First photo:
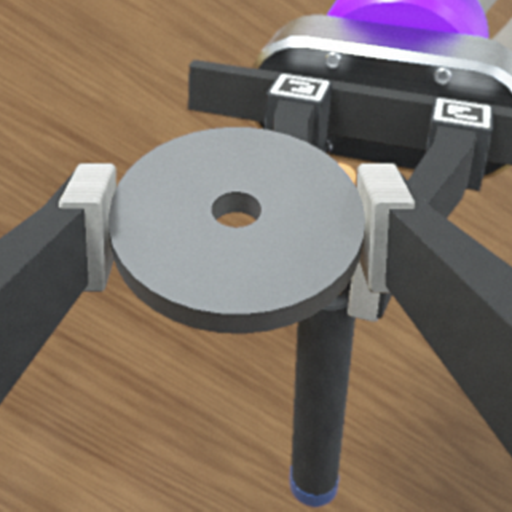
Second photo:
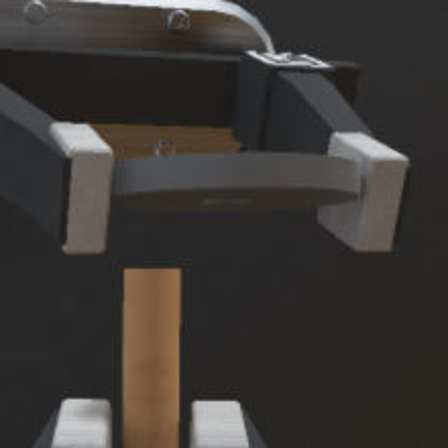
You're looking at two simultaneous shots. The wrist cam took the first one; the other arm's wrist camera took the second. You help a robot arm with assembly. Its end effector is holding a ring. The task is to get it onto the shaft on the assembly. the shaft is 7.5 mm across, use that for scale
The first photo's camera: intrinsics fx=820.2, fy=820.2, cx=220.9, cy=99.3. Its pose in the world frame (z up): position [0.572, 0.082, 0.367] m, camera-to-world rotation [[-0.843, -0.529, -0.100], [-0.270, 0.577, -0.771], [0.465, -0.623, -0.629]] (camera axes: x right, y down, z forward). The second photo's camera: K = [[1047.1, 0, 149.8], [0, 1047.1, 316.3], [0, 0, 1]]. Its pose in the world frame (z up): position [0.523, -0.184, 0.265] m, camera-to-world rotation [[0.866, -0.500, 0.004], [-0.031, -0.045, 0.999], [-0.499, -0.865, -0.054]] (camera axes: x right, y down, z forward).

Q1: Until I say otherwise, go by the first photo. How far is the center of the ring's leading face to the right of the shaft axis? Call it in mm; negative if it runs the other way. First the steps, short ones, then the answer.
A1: Leading end at (236, 230), shaft at (337, 175)
Gap along the axis ≈ 11.0 mm
Pushed straight on, it lands at (237, 274)
Its miss has a component of 96.2 px left
Scale that way ≈ 5.24 px/mm
Offset = 96.2 / 5.24 = 18.4 mm
Final answer: -18.4

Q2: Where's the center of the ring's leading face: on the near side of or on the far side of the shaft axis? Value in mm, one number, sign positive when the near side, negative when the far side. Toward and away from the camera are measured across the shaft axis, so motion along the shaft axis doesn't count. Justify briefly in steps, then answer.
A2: The first photo: leading end at (236, 230), shaft at (337, 175)
The second photo: leading end at (226, 201), shaft at (152, 268)
Let g be the gap along the axis, d the offset away from the first photo's camera, and s the offset to the right in the first photo
s ≈ -18.4 mm
In the first photo it looks -10.9 mm out along the axis: 0.75 g + 0.66 d + 0.05 s = -10.9
In the second photo it looks 11.0 mm out along the axis: 1.0 g = 11.0
Solving: g = 11.0 mm, d = -27.6 mm
Final answer: 27.6

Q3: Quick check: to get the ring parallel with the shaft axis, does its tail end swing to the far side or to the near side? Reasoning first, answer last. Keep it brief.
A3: If it were straight, the ring would be seen about 45° from end-on
It's seen about 43° from end-on
Its tail end leans 45 - 43 = 2° to the near side, so its leading end points to the far side
Final answer: far side
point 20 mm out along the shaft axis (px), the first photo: (343, 96)
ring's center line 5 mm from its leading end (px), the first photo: (236, 209)
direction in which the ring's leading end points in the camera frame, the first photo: [0.01, 0.79, 0.62]
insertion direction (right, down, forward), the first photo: [0.03, 0.81, 0.59]
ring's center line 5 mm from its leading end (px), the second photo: (226, 170)
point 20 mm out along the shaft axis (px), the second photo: (153, 117)
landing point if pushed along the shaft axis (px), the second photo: (225, 269)

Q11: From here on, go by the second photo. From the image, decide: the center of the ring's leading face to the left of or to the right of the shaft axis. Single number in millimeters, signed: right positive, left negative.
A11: 10.8

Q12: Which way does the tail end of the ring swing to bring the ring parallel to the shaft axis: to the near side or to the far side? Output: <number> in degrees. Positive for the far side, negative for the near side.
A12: -1
